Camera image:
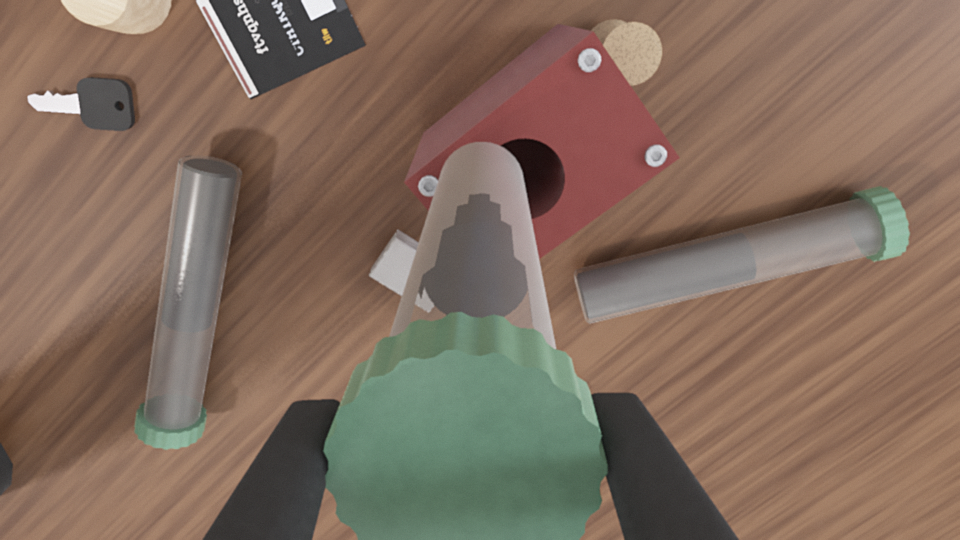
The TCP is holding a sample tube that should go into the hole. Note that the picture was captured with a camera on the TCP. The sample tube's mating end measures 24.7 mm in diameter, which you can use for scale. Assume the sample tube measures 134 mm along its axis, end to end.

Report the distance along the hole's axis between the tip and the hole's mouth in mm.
Can't tell exactly from nearly end-on: roughly 0 to 11 mm. A look from the side would settle it.
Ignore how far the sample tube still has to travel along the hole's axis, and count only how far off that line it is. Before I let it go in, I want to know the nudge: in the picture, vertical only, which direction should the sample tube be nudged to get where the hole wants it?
Down
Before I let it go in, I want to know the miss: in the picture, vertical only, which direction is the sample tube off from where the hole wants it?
Up
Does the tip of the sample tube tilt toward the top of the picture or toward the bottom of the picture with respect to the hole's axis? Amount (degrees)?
0°
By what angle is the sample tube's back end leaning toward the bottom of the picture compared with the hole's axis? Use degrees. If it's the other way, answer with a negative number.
0
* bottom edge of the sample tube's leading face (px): (481, 219)
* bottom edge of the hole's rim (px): (522, 220)
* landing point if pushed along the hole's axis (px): (481, 176)
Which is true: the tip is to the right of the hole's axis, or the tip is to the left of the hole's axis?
left
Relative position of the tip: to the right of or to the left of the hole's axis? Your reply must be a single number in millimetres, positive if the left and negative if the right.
+12.8
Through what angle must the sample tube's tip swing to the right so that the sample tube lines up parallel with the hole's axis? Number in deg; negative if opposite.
-1
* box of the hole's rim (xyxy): [481, 138, 565, 220]
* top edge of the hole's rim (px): (524, 138)
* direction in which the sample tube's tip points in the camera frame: [0.02, -0.36, 0.93]
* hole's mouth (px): (523, 180)
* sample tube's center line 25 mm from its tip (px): (480, 205)
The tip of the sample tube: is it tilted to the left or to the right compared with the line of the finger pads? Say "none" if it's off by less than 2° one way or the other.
right
